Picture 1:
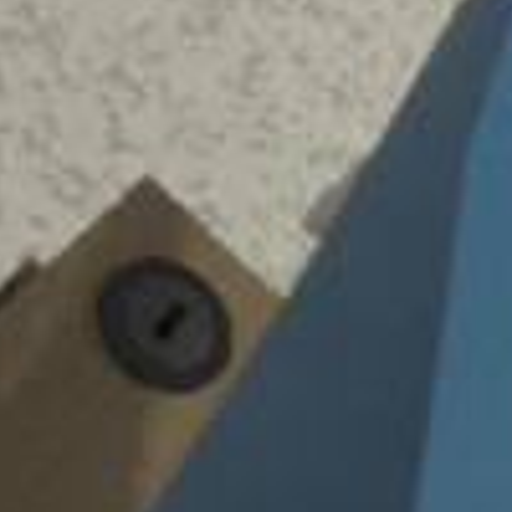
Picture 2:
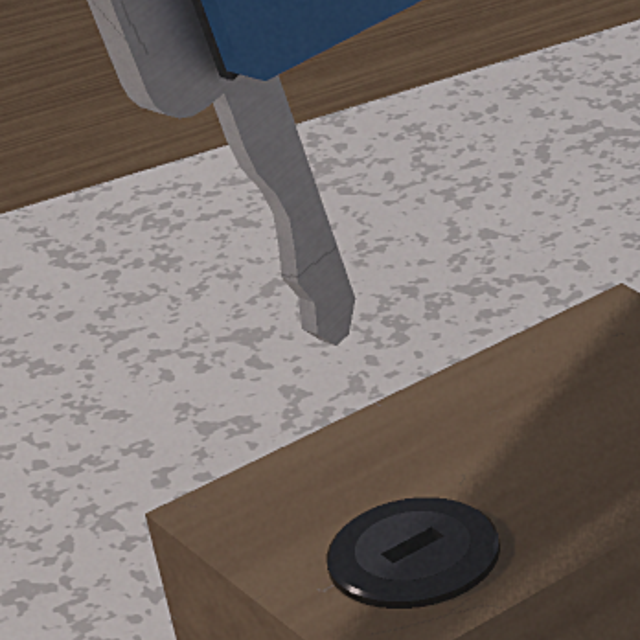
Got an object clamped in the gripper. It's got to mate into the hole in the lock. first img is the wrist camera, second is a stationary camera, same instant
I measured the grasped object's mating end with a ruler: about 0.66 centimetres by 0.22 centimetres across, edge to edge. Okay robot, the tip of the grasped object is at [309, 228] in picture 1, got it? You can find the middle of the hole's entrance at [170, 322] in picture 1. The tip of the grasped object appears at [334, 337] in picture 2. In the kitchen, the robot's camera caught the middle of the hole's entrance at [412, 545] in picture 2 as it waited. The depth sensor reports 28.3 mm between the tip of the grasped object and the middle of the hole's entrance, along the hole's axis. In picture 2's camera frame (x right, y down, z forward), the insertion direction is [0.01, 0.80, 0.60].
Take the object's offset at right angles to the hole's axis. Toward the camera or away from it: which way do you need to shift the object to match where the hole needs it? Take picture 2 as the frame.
Away
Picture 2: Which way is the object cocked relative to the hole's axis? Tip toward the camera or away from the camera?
Away
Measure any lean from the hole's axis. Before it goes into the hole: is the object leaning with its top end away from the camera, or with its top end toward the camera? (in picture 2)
toward
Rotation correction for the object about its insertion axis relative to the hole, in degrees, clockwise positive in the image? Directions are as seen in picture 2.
+14
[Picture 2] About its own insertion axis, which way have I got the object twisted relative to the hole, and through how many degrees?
Counterclockwise, through 14 degrees.
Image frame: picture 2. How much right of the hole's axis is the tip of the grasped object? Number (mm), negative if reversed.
-4.3
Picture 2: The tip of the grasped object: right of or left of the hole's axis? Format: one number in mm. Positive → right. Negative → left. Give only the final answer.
-4.3
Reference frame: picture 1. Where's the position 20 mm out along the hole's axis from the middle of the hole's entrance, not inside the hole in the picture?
[247, 267]
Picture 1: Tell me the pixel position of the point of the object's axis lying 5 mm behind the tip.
[335, 205]
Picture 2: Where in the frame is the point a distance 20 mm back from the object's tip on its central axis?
[278, 181]
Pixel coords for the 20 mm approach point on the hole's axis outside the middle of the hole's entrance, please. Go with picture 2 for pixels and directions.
[387, 394]
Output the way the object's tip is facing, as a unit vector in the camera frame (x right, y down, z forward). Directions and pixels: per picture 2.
[0.10, 0.69, 0.71]
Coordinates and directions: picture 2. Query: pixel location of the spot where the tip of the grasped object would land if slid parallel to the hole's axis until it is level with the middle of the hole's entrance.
[373, 555]
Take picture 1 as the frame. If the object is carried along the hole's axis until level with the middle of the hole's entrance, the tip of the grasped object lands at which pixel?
[194, 310]
